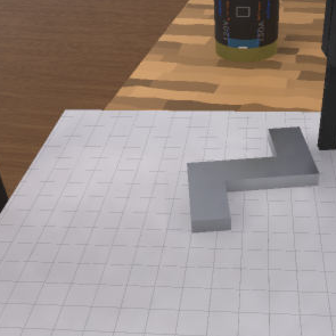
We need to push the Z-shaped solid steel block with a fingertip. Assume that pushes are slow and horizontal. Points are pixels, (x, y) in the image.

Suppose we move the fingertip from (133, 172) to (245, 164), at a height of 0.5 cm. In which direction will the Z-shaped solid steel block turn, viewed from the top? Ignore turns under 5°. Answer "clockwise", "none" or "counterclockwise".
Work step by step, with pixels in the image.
In the image, it goes mostly right.
The center of mass is at (251, 174).
The push's line passes above the center of mass.
Pushing right, above the center of mass, turns it clockwise.
Answer: clockwise
